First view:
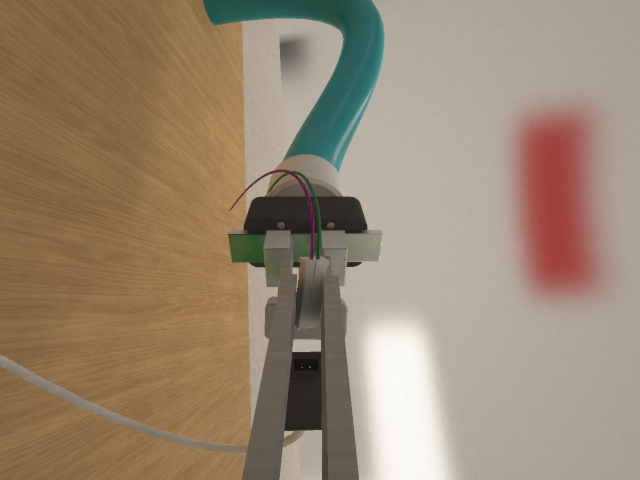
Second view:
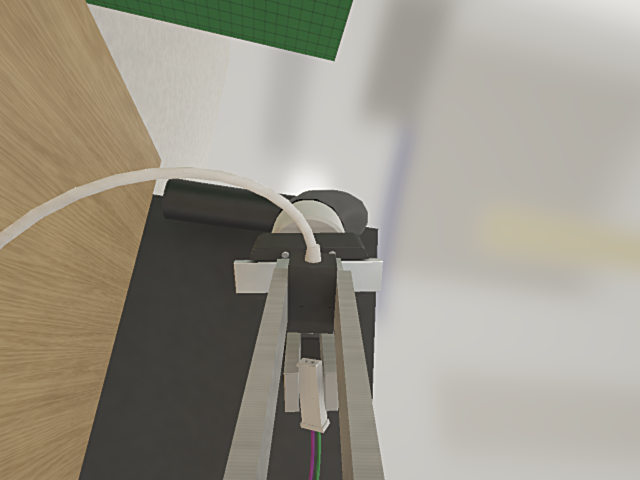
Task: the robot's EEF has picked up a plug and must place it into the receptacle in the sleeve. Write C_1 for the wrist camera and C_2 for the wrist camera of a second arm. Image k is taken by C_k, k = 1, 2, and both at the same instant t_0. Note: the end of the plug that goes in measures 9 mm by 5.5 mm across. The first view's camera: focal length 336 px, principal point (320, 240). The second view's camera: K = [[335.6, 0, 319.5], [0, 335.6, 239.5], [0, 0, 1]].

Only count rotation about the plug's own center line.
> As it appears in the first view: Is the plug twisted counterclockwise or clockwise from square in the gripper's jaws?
Counterclockwise
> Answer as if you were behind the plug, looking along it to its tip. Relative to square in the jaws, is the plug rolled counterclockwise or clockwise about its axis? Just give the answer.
Counterclockwise
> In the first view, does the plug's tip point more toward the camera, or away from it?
Away
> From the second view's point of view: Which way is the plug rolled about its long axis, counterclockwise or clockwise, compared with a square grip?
Clockwise
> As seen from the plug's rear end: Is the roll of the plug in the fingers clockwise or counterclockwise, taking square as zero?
Counterclockwise
